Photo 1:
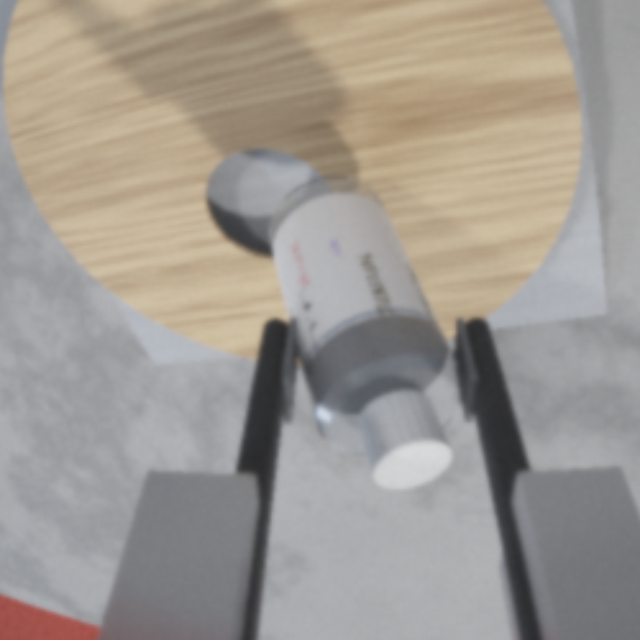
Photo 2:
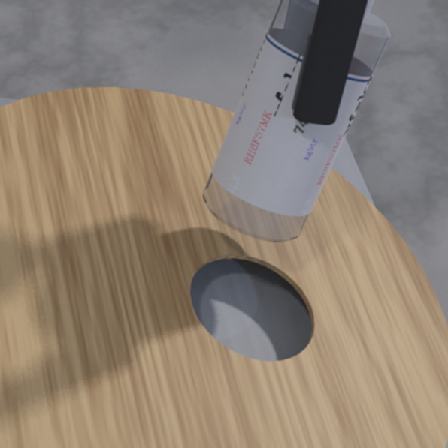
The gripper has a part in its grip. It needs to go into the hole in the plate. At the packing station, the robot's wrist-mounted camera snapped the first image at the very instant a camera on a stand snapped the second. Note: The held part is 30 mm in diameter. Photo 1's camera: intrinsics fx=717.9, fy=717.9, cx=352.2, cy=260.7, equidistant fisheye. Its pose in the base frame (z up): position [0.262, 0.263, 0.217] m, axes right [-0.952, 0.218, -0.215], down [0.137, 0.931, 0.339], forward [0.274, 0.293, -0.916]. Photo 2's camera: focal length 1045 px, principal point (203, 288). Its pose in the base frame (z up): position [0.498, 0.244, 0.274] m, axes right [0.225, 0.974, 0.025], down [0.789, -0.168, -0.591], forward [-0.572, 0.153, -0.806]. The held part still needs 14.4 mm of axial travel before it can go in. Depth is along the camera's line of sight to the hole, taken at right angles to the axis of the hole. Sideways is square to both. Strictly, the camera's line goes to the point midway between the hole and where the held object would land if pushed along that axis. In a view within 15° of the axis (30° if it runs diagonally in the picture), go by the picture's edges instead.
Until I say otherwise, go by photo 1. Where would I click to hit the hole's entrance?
(269, 207)
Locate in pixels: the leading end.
(326, 221)
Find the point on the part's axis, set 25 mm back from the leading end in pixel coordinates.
(349, 285)
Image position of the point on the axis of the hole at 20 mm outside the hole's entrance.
(251, 251)
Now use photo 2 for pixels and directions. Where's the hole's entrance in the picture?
(253, 305)
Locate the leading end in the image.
(249, 218)
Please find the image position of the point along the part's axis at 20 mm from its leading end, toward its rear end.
(276, 155)
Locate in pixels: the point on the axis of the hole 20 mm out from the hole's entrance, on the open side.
(281, 261)
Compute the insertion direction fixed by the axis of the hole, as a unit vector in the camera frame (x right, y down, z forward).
[-0.34, 0.61, 0.71]
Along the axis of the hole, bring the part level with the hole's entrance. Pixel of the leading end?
(231, 251)
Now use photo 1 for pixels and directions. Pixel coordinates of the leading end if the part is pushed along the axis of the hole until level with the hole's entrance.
(334, 190)
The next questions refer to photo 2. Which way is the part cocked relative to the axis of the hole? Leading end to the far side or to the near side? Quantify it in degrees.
20° to the near side
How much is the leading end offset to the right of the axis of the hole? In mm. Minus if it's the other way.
-13
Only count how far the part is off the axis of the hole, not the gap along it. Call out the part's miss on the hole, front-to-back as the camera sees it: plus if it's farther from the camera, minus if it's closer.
+15 mm
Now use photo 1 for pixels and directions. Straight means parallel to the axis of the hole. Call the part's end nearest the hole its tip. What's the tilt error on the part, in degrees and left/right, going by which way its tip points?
20° left
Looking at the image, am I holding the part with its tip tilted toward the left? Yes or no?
Yes
